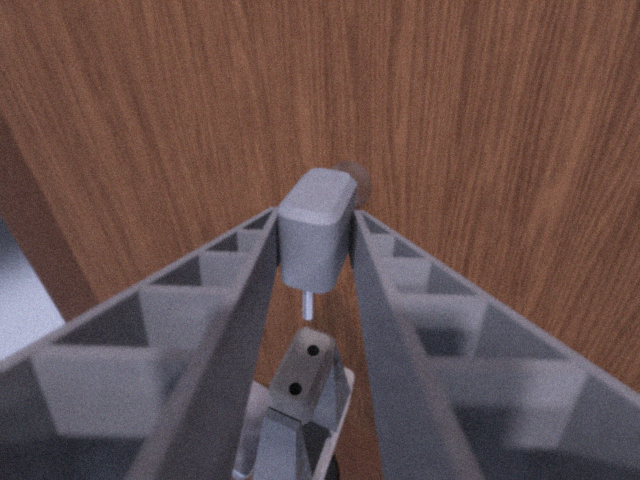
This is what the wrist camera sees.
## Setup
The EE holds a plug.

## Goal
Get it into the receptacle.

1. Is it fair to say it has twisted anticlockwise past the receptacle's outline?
Yes
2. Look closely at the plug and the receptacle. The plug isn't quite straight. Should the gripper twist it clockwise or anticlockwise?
clockwise
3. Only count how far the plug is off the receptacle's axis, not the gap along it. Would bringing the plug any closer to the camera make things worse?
No
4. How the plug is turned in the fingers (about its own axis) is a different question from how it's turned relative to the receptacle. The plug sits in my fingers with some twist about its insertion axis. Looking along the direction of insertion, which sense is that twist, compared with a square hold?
Clockwise
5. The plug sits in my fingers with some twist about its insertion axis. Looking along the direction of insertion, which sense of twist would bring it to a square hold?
Counterclockwise
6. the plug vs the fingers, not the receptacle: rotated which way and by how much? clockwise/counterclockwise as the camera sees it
clockwise, 17°
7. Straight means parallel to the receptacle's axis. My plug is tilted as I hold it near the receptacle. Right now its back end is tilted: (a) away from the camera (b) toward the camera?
a
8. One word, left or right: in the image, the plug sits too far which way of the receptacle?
right
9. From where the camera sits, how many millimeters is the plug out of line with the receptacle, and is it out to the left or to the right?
4 mm, to the right
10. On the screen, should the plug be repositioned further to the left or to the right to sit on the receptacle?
It should be repositioned further to the left.
